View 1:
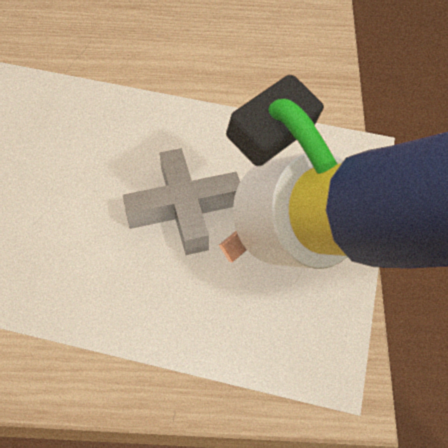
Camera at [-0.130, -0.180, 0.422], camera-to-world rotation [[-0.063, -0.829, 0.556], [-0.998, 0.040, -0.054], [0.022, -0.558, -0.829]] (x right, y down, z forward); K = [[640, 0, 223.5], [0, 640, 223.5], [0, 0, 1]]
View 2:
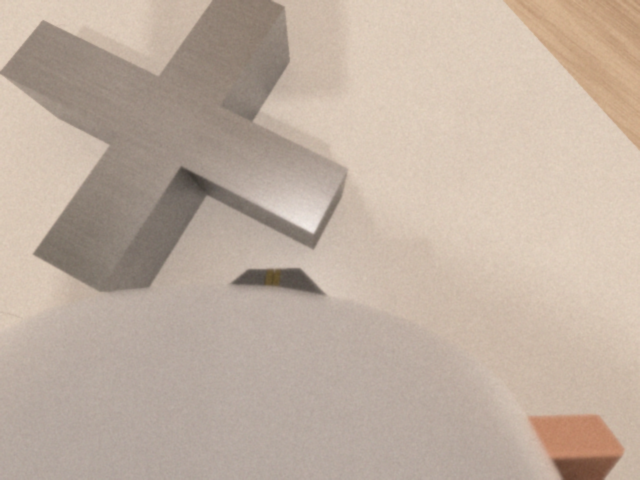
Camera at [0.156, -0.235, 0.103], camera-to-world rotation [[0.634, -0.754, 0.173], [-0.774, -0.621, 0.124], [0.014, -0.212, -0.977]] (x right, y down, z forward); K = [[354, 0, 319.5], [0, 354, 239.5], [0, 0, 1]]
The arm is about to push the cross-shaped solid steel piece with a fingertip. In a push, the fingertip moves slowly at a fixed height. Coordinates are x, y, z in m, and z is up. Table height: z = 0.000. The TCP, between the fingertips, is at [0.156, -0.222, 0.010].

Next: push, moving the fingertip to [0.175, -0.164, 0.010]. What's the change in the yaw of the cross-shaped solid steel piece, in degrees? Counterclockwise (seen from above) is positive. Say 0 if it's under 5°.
0

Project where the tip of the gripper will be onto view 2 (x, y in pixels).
[166, 105]

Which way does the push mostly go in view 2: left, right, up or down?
up

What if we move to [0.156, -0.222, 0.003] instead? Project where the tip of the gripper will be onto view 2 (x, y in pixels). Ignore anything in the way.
[278, 284]
